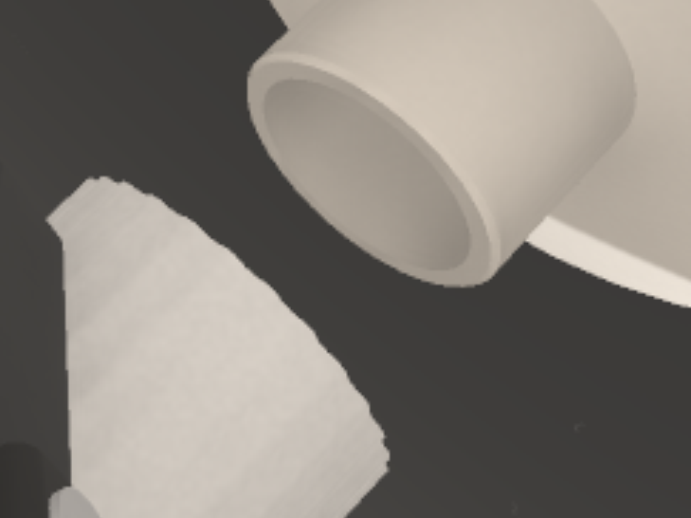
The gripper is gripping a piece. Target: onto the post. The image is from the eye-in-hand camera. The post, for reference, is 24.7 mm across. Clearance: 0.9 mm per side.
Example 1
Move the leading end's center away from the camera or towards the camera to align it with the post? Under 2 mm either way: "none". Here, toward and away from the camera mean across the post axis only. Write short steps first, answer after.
Leading end at [225, 328], post at [361, 177]
Gap along the axis ≈ 16.6 mm
Pushed straight on, it lands at [368, 181]
Its miss has a component of 1.5 px towards the camera
Scale that way ≈ 5.3 px/mm
Offset = 1.5 / 5.3 = 0.3 mm
Answer: none
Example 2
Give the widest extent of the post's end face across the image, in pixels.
306 px
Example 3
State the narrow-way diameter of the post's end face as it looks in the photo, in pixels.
126 px
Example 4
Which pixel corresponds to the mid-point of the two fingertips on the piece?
[91, 439]
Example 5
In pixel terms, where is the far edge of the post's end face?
[322, 217]
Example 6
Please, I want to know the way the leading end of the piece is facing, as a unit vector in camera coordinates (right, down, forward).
[0.71, -0.67, 0.21]
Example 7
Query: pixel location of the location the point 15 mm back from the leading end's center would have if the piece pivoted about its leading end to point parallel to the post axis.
[86, 470]
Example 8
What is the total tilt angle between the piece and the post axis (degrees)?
0 degrees
